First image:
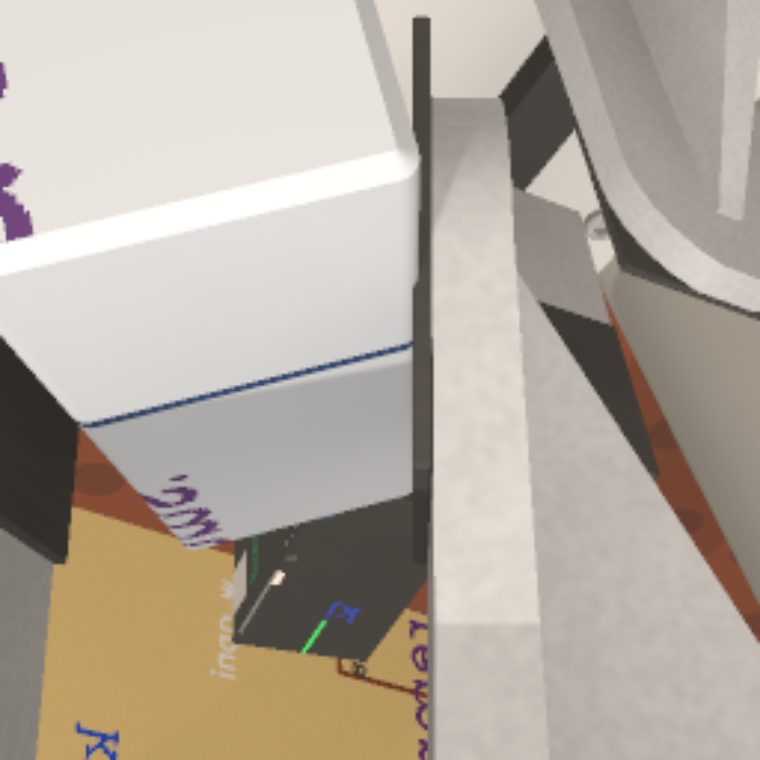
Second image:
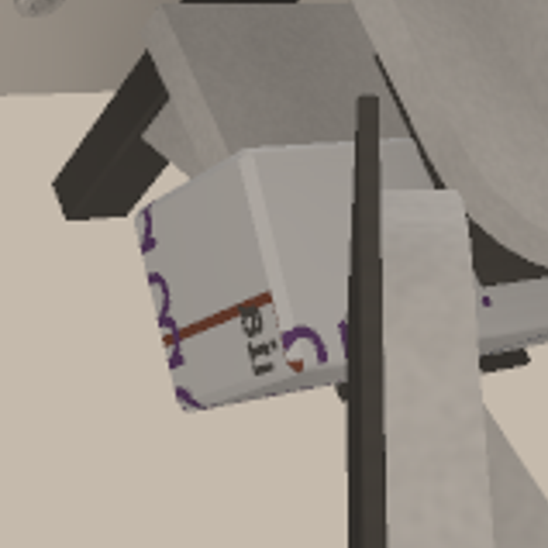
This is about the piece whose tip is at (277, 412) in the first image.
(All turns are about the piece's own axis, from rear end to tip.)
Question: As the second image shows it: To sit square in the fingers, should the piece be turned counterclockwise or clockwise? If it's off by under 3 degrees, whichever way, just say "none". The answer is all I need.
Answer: counterclockwise
